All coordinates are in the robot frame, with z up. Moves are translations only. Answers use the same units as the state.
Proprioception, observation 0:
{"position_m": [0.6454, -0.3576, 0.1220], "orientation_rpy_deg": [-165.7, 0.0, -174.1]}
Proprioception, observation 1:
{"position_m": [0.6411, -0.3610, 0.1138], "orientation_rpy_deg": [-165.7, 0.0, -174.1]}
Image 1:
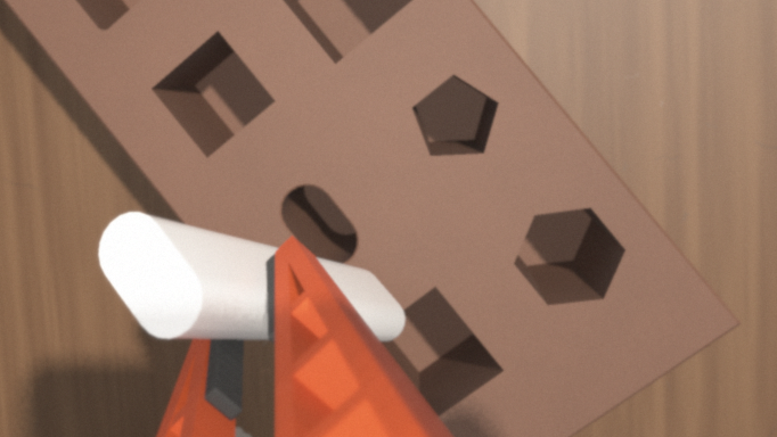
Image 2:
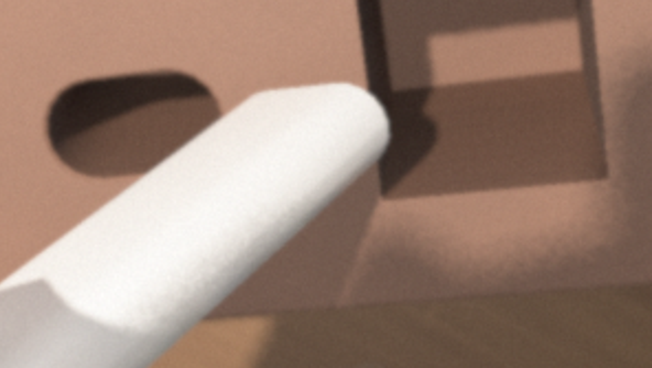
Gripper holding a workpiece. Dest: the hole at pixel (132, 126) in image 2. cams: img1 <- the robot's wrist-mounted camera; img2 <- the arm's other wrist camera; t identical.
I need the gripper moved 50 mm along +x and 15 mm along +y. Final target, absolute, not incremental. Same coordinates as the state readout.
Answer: [0.6911, -0.3460, 0.1138]

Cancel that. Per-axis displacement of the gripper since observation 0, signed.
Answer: [-0.0043, -0.0034, -0.0082]
